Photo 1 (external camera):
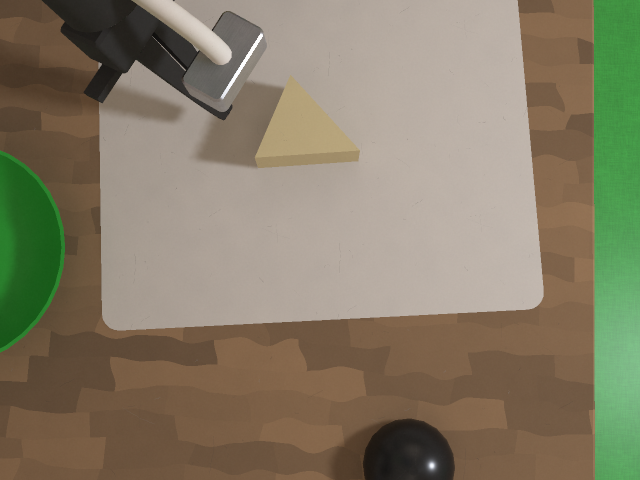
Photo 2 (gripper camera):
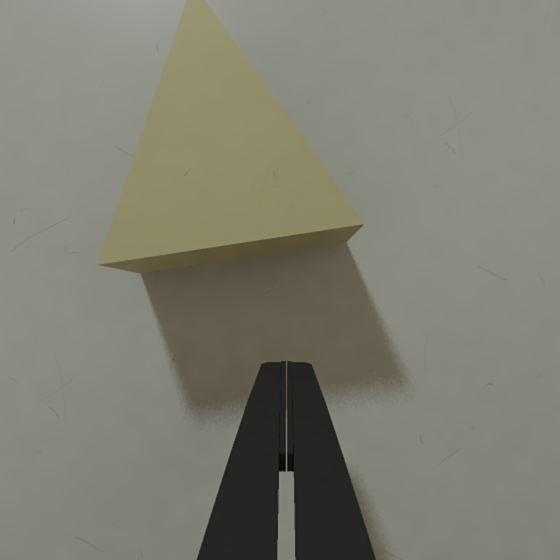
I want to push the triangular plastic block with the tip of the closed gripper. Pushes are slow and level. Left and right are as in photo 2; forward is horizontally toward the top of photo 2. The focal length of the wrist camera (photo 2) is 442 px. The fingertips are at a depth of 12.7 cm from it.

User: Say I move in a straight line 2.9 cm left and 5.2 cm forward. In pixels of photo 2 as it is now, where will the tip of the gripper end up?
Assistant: [189, 189]

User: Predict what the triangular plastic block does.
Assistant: It slides, and turns clockwise by about 20° (seen from above).

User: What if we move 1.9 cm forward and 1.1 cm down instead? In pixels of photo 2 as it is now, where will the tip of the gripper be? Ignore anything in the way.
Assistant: [286, 303]

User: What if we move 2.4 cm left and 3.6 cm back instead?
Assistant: [202, 496]
